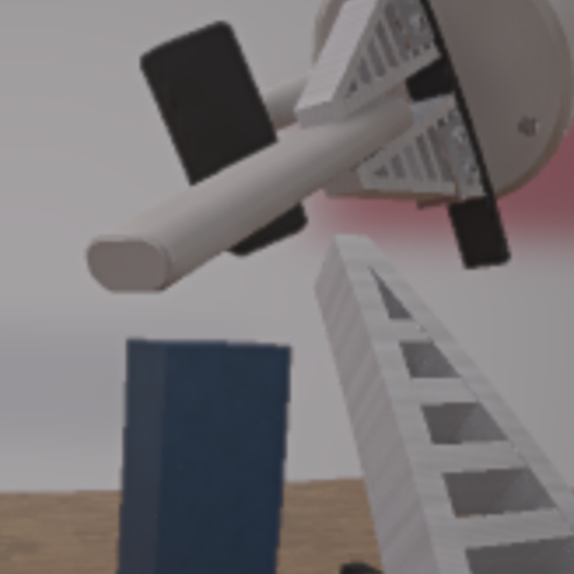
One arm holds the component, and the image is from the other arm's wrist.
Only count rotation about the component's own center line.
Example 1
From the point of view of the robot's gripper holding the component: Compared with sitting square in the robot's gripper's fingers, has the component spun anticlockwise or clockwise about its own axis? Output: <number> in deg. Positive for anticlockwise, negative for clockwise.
8
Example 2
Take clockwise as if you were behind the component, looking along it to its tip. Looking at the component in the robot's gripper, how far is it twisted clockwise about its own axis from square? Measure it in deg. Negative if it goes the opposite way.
-8
